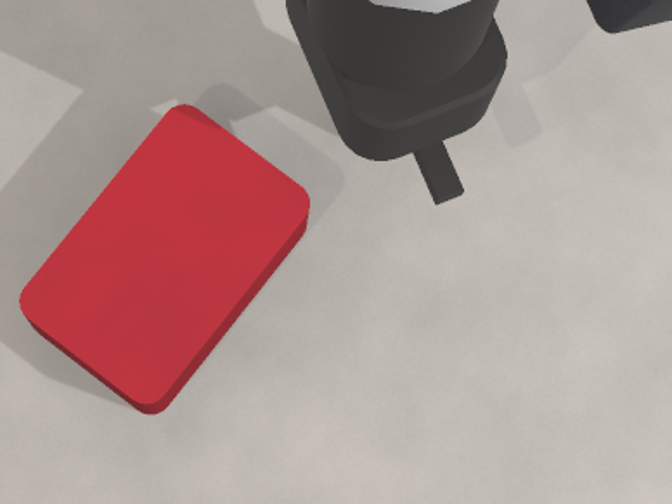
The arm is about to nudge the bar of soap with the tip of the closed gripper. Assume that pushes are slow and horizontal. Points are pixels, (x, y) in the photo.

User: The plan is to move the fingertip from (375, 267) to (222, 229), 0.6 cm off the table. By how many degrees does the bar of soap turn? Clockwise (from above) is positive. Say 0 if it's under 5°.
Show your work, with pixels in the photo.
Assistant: In the photo, it goes mostly left.
The center of mass is at (167, 261). Projected to the push's height, it's at (168, 266).
The push's line passes above the center of mass.
Pushing left, above the center of mass, turns it counterclockwise.
Answer: -29
